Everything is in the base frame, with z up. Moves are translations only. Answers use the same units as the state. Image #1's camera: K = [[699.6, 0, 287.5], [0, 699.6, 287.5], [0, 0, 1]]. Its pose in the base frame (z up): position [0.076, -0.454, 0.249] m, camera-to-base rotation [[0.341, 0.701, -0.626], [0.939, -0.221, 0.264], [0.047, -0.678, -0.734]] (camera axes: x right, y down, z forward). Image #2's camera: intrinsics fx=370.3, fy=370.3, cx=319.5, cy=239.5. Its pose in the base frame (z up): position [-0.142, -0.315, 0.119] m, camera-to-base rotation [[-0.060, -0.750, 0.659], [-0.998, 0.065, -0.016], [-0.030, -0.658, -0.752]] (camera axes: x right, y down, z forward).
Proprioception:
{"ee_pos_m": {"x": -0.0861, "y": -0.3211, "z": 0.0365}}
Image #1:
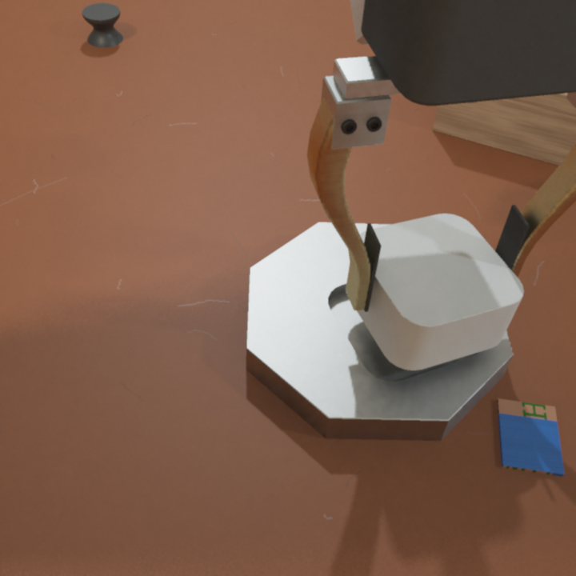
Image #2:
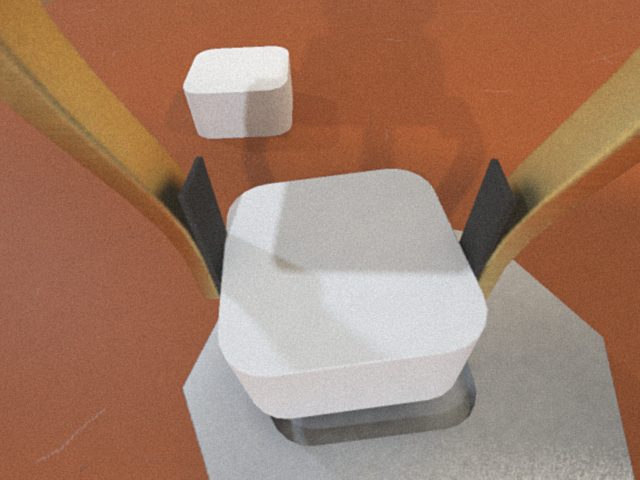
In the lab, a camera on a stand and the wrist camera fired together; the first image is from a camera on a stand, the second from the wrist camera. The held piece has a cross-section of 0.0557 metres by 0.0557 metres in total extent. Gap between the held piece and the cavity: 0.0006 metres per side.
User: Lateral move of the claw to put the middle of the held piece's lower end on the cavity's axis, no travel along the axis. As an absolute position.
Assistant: {"x": -0.0900, "y": -0.3263, "z": 0.0365}
